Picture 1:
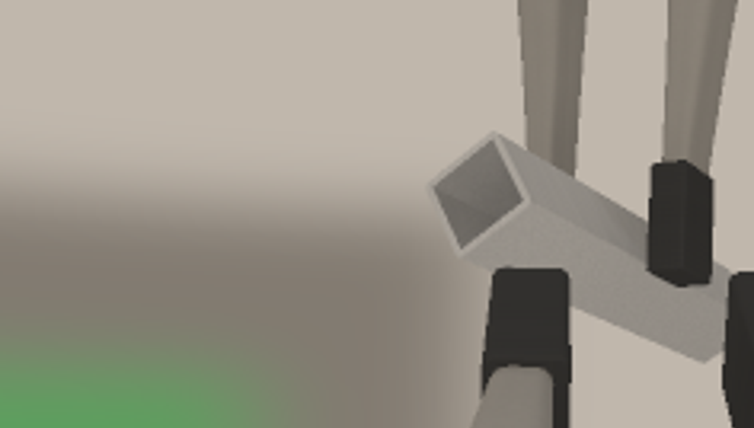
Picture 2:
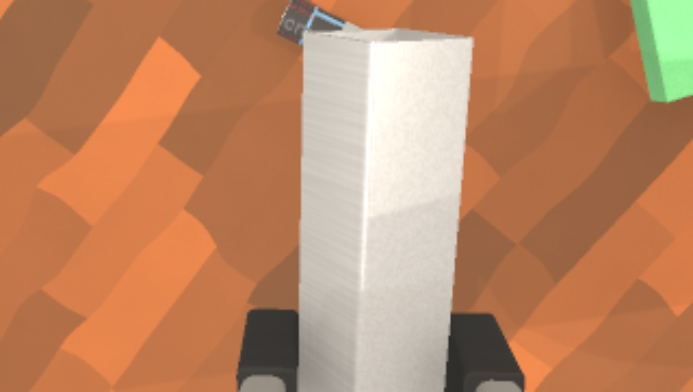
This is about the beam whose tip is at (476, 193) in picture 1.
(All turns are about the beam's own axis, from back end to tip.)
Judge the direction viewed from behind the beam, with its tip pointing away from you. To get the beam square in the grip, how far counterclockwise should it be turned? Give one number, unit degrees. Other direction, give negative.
31

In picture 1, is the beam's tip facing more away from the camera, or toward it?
toward

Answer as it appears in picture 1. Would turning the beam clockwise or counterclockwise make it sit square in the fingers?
clockwise

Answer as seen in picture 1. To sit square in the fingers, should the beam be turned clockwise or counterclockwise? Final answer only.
clockwise

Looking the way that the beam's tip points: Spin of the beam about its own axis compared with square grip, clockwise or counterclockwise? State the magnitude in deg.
clockwise, 31°
